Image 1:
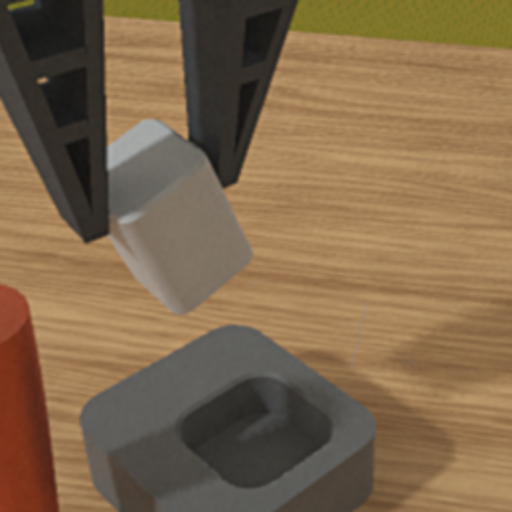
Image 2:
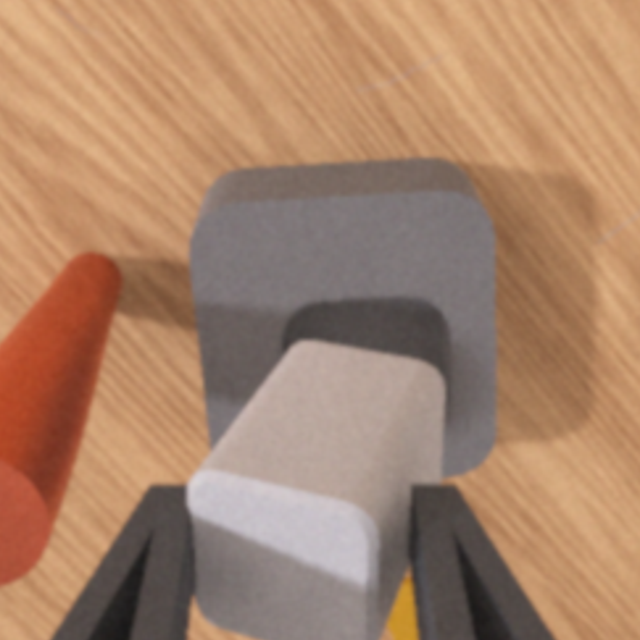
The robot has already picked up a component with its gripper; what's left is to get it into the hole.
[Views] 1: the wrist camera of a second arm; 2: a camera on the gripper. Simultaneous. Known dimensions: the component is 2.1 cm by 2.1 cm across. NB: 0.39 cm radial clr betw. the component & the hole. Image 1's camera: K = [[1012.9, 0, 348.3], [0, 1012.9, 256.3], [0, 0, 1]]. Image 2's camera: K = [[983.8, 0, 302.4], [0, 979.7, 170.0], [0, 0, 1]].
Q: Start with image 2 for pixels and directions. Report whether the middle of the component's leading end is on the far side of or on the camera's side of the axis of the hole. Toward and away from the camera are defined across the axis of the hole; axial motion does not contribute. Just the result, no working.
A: camera's side
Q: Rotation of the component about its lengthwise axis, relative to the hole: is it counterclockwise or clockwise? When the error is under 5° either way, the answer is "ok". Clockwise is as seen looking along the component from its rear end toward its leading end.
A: ok
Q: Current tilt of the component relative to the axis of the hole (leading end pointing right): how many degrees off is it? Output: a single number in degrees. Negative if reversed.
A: 20
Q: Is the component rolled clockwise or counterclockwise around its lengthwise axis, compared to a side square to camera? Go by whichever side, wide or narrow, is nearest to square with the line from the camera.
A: counterclockwise
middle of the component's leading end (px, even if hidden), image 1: x=193, y=264
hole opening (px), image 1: x=256, y=426
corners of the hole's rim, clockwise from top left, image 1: x=164, y=425, x=263, y=365, x=347, y=427, x=247, y=497
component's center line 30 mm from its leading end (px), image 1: x=137, y=167
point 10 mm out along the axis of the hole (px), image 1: x=253, y=393
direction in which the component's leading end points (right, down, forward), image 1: [0.23, 0.61, 0.75]
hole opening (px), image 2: x=368, y=378
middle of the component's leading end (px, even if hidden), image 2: x=365, y=417
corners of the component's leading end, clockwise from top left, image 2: x=296, y=340, x=440, y=366, x=434, y=494, x=297, y=462
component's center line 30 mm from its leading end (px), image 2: x=278, y=572
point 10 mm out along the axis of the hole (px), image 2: x=371, y=409
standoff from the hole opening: 37.2 mm
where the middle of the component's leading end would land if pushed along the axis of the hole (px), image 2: x=353, y=296
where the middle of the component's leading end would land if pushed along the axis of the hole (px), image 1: x=207, y=395
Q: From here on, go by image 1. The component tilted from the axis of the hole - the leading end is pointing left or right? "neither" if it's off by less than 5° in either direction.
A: right
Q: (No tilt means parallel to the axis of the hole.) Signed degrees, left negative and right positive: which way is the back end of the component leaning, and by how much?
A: -16°
